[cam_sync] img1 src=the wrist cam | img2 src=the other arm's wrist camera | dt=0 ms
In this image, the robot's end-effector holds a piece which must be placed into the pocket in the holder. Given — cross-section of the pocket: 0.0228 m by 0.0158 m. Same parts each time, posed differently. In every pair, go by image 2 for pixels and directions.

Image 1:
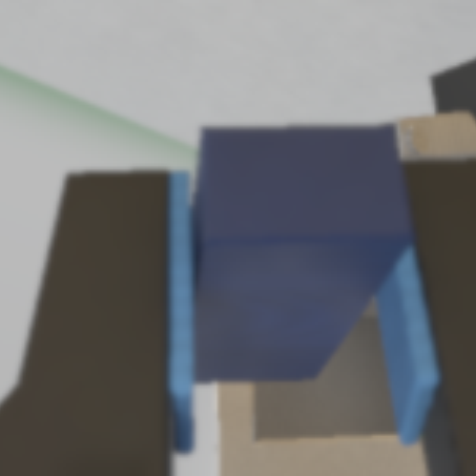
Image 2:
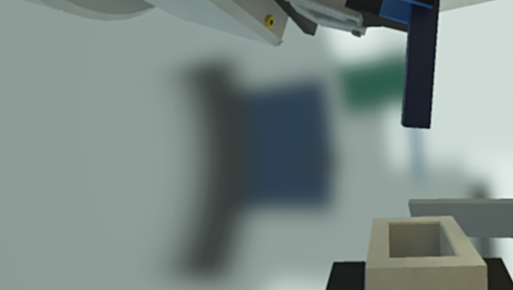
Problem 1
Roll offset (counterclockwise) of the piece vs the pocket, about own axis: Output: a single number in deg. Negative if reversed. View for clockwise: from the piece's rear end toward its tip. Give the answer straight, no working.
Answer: 0
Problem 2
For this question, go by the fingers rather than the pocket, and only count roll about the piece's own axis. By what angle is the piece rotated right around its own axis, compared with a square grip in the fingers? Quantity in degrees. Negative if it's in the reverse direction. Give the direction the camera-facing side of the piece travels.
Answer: 0
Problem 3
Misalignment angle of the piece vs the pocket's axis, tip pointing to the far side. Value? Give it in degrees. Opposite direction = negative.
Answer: 2
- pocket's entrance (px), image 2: (418, 236)

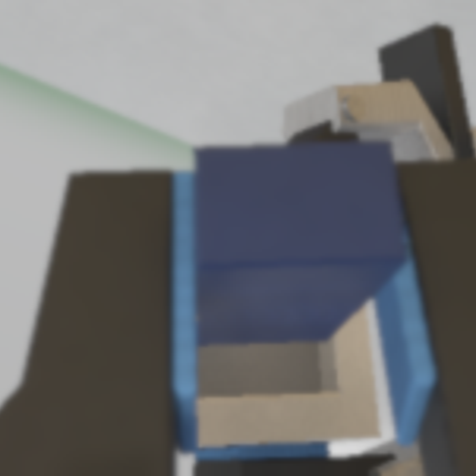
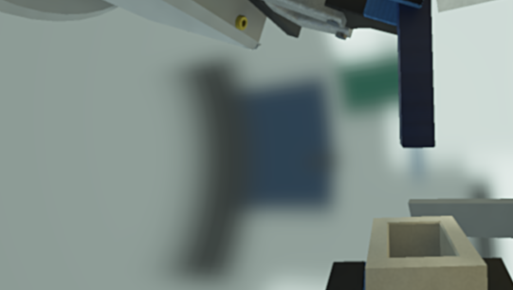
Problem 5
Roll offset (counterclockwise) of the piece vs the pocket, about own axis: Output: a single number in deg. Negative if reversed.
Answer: 0
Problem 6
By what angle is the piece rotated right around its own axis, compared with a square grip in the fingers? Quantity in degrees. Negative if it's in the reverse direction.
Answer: 0
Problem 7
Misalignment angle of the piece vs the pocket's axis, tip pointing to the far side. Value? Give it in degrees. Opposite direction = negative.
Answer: 0
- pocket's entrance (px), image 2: (418, 236)

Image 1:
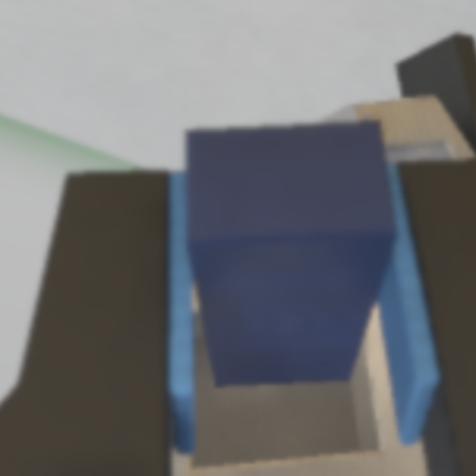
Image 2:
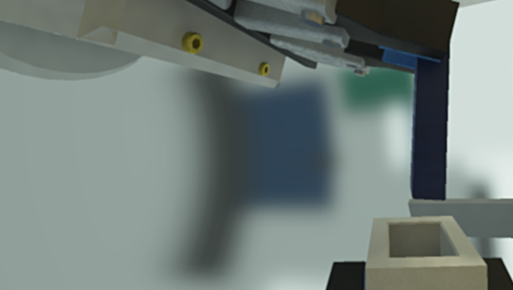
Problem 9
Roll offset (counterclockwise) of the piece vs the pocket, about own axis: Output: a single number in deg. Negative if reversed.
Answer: -3
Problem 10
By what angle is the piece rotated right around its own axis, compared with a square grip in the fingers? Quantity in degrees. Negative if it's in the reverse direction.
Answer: 0
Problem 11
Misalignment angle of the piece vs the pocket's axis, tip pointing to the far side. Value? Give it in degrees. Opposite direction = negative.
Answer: -2
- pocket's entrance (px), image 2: (418, 236)

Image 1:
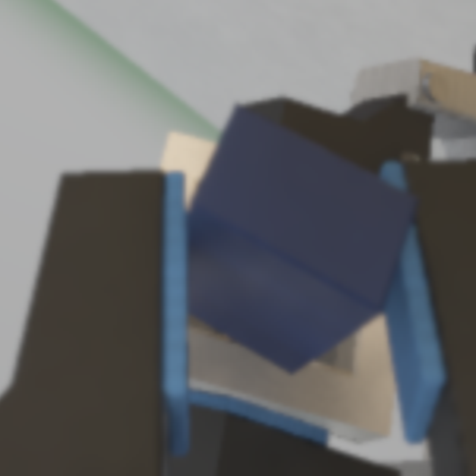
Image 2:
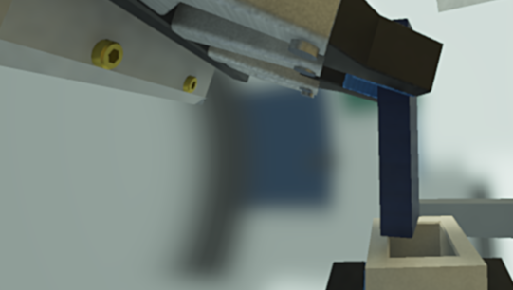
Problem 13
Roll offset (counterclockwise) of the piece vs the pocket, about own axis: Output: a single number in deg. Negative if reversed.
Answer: -13
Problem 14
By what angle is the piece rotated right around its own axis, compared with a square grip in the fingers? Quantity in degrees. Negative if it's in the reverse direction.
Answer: -28
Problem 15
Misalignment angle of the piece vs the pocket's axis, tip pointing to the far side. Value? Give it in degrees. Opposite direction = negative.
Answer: 2
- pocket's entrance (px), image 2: (418, 236)
